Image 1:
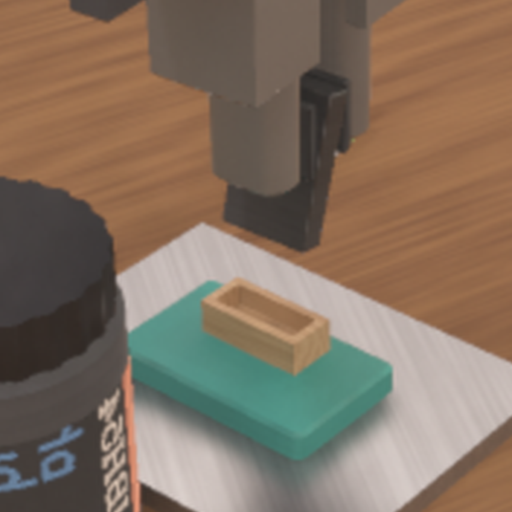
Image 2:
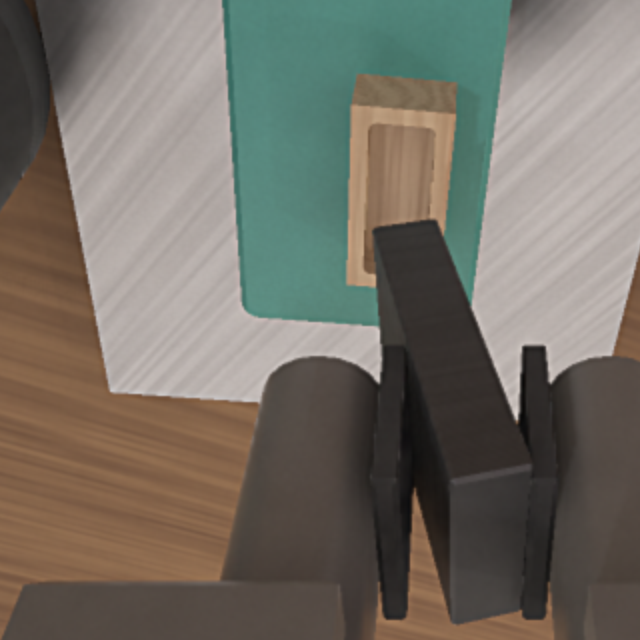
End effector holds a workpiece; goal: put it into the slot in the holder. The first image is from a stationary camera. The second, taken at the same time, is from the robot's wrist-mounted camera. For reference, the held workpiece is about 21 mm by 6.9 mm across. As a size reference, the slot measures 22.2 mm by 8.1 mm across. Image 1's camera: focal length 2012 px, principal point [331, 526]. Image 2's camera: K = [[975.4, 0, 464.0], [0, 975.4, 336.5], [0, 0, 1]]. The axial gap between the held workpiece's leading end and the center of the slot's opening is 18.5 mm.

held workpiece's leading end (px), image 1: [270, 233]
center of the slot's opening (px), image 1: [265, 309]
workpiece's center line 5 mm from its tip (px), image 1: [274, 212]
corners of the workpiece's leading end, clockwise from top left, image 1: [220, 221], [238, 213], [320, 246], [302, 254]
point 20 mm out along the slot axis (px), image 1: [263, 231]
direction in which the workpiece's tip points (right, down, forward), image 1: [-0.17, 0.85, 0.50]
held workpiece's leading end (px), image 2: [407, 298]
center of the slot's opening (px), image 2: [397, 205]
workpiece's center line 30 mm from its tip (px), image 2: [476, 510]
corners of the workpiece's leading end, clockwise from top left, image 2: [371, 225], [437, 216], [439, 361], [382, 371]
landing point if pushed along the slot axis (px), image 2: [414, 206]
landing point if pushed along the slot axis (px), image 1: [271, 305]
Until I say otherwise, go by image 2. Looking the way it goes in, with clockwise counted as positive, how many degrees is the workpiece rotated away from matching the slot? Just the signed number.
-6
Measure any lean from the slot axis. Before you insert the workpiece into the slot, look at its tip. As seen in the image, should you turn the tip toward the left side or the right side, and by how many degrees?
The right side, 14 degrees
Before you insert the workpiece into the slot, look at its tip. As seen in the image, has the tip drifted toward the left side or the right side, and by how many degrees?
The left side, 14 degrees
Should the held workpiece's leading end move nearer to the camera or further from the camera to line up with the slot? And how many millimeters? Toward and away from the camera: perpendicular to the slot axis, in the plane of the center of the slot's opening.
0.0 mm
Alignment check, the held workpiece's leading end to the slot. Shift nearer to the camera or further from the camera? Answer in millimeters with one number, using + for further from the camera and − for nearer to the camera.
0.0
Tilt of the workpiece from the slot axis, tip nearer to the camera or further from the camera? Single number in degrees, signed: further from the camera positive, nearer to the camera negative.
-1
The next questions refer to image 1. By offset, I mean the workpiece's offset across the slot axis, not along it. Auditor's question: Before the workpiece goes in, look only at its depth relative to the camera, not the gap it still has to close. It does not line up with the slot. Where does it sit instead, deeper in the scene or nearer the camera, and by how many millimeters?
Deeper in the scene, 1.5 mm
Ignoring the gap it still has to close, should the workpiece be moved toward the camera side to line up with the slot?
Yes
